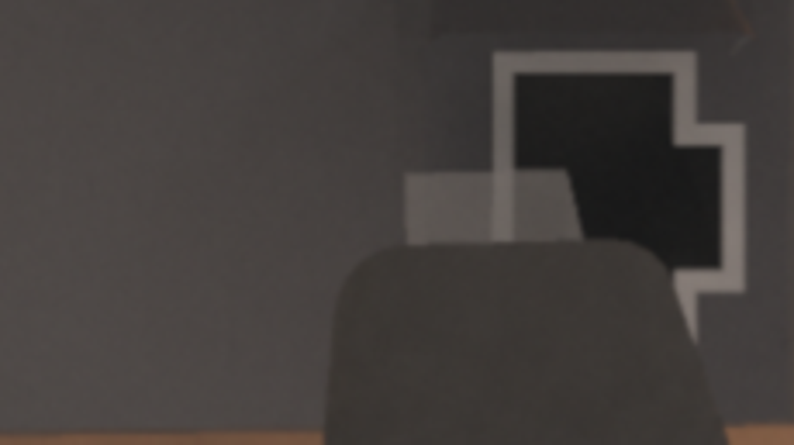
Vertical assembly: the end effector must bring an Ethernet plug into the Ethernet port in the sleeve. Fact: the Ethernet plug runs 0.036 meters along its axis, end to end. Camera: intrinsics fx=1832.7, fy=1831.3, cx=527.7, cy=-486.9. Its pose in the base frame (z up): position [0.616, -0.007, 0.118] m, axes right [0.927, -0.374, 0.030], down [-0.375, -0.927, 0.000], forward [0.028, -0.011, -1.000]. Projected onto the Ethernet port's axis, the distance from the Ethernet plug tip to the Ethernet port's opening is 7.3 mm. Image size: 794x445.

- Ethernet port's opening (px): (594, 208)
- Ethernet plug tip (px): (485, 310)
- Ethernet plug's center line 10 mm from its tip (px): (498, 431)
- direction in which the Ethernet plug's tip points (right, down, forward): [-0.07, 0.00, 1.00]
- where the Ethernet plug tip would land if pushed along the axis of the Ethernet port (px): (484, 240)
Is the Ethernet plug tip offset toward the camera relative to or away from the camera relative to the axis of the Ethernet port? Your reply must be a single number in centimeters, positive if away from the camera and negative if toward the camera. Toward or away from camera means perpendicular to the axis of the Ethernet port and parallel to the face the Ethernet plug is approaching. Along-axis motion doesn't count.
+0.09
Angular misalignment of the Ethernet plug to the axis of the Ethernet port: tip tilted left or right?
left
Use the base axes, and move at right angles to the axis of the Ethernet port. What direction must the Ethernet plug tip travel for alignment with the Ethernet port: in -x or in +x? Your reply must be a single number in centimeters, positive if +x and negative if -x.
+0.51
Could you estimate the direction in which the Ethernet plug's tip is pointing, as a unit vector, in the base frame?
[-0.03, 0.01, -1.00]
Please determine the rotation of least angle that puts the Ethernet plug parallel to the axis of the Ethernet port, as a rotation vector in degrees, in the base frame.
[-1, -2, 0]
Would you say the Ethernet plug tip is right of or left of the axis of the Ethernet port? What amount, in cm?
0.51 cm left
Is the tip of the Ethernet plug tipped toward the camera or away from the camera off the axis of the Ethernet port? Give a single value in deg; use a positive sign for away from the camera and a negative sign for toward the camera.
0
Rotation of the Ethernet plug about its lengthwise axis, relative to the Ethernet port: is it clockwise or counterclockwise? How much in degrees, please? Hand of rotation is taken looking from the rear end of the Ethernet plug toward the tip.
0 degrees
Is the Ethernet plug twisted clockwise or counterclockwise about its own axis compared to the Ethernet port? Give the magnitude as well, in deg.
0 degrees
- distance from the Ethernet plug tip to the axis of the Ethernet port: 0.52 cm
